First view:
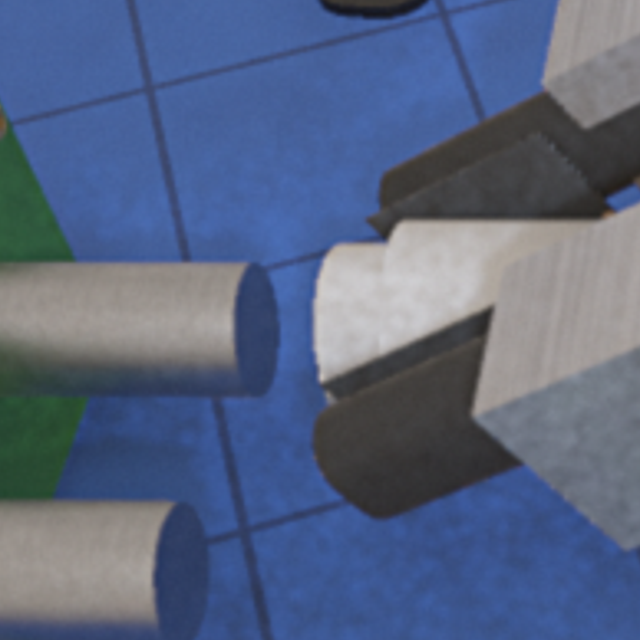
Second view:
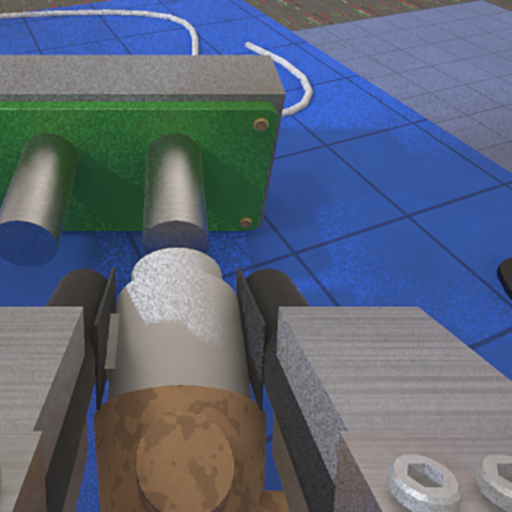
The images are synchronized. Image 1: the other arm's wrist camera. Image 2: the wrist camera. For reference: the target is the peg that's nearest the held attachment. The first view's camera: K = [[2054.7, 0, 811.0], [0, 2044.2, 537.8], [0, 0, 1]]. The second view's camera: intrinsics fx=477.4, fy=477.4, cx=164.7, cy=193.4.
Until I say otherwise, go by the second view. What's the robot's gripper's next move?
It's lined up and straight, so push it straight on.
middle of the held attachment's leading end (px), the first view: (341, 330)
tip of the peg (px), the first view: (257, 330)
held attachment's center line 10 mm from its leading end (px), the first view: (412, 330)
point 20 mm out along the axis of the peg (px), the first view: (399, 330)
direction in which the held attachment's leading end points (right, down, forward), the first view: [-1.00, -0.01, 0.08]
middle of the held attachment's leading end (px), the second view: (176, 277)
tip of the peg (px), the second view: (175, 244)
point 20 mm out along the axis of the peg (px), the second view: (177, 303)
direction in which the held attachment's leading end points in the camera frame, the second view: [0.00, -0.65, 0.76]
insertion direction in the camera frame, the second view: [0.00, -0.65, 0.76]
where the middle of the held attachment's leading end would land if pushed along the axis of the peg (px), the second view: (175, 244)
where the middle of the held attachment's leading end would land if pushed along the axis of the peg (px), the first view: (257, 330)

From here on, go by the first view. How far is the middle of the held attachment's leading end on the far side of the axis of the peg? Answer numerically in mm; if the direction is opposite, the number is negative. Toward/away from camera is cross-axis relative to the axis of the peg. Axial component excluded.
0.0
